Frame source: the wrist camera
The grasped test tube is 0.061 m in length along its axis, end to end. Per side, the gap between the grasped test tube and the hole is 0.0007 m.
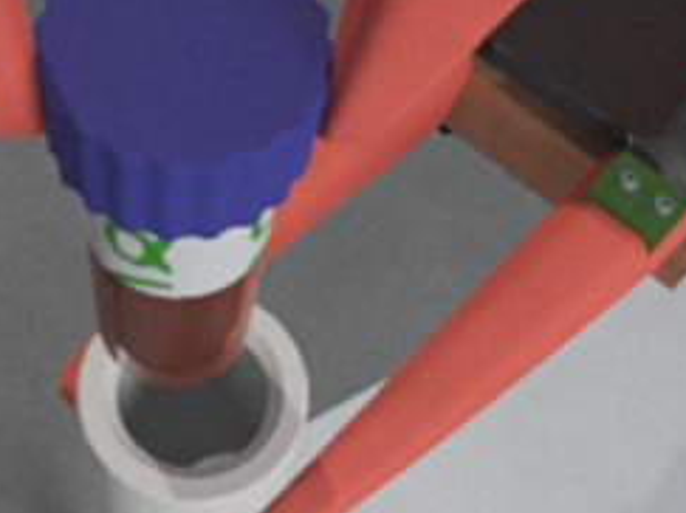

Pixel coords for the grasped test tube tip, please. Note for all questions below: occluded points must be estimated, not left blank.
[173, 318]
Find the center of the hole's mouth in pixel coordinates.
[192, 388]
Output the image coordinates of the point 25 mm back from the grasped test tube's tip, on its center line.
[176, 232]
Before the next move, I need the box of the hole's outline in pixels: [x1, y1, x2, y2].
[115, 318, 270, 464]
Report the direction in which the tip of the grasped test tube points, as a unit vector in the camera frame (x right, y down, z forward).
[-0.02, 0.43, 0.90]
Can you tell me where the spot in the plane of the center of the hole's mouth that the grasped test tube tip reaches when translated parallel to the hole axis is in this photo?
[173, 345]
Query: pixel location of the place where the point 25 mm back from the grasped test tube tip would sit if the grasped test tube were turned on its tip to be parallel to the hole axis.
[175, 232]
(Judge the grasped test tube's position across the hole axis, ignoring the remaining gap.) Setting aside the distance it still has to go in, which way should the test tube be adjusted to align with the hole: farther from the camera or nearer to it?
Nearer
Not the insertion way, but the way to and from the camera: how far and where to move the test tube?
7 mm closer to the camera
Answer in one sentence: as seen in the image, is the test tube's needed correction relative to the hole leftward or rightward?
Its needed correction is rightward.
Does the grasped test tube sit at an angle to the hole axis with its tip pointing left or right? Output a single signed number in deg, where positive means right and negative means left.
0
